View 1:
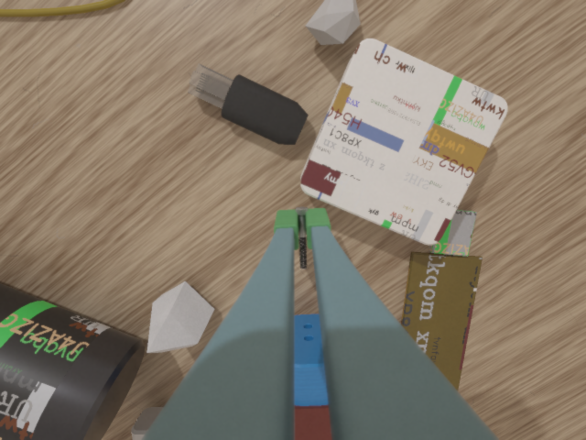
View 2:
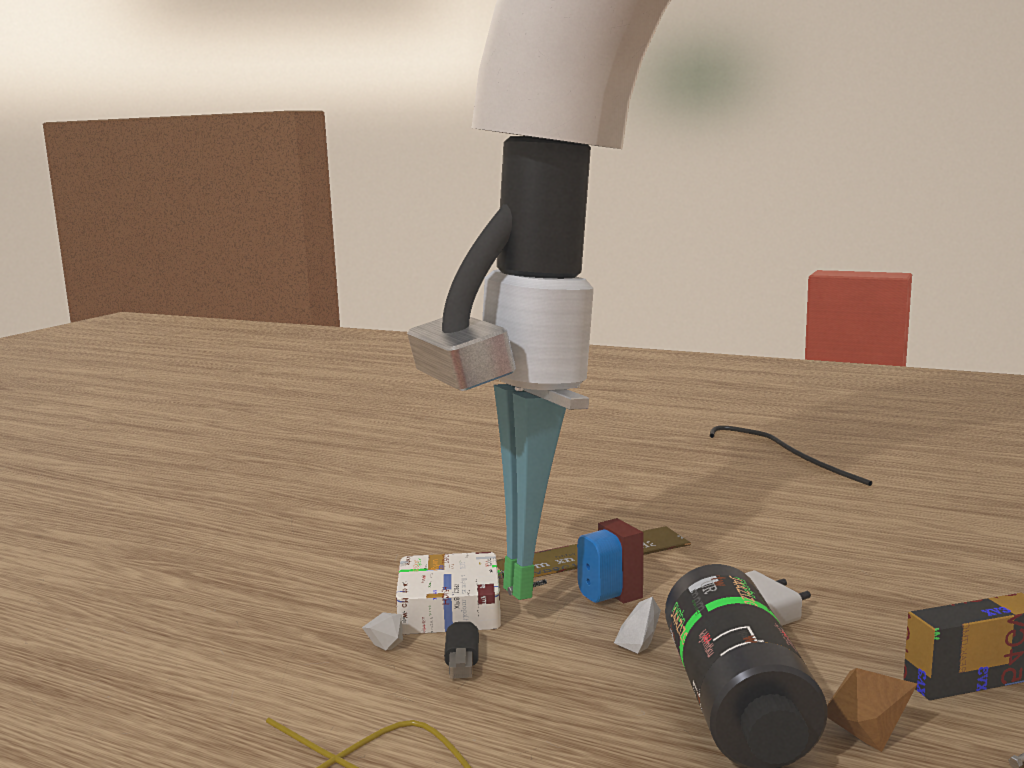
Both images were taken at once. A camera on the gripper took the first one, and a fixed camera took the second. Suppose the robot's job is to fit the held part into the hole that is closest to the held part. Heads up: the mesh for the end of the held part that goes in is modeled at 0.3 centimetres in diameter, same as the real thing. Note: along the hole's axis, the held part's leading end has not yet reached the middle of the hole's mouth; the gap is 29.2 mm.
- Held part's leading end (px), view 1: (303, 267)
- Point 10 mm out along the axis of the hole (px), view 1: (307, 315)
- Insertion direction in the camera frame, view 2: [0.87, -0.14, 0.47]
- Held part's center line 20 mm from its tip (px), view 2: (515, 589)
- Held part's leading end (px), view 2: (545, 581)
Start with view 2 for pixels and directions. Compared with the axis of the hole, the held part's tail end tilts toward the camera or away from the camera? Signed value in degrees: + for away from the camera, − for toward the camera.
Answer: 1
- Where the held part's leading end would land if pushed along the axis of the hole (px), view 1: (307, 336)
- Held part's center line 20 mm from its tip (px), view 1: (301, 217)
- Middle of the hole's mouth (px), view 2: (588, 566)
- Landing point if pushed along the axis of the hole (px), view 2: (588, 569)
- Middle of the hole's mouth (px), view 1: (308, 337)
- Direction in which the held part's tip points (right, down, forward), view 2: [0.88, -0.14, 0.45]
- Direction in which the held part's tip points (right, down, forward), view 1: [0.04, 0.98, 0.20]
